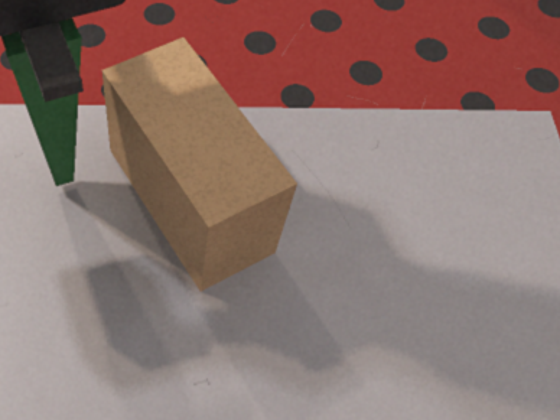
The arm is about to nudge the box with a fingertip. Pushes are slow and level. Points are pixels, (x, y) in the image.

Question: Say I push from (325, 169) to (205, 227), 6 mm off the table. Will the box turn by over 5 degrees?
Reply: Yes.
